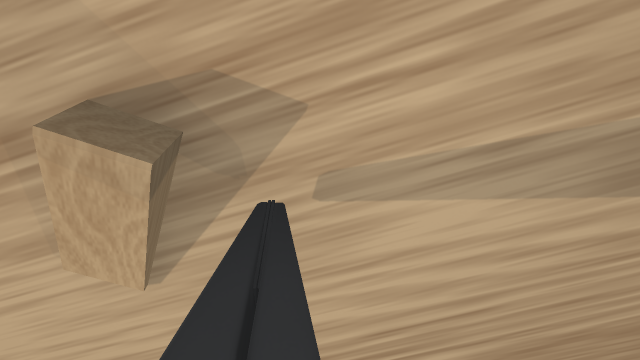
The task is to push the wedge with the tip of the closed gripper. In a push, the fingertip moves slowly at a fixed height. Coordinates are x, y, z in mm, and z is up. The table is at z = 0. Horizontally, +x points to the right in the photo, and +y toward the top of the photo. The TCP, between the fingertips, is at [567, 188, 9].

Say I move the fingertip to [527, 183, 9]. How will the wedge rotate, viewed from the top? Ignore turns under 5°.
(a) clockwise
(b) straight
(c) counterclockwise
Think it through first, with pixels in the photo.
The push goes from [272, 212] to [127, 228].
In the photo, it goes mostly left.
The center of mass is at [112, 195]. Projected to the push's height, it's at [109, 198].
The push's line passes below the center of mass.
Pushing left, below the center of mass, turns it clockwise.
Answer: a
